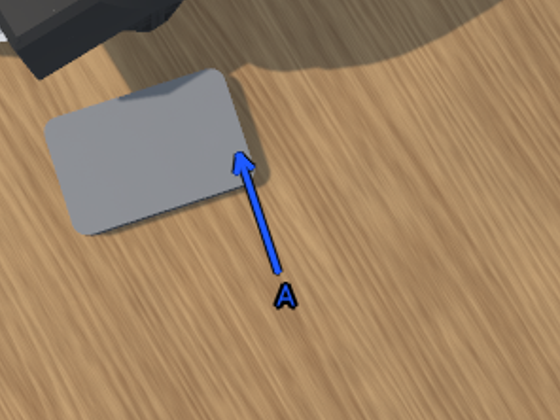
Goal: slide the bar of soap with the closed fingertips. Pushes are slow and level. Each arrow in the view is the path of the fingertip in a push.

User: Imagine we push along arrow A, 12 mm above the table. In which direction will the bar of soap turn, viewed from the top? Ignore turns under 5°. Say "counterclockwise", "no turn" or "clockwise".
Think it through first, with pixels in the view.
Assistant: The push goes from (277, 271) to (239, 155).
In the view, it goes mostly up.
The center of mass is at (149, 153).
The push's line passes right of the center of mass.
Pushing up, right of the center of mass, turns it counterclockwise.
Answer: counterclockwise
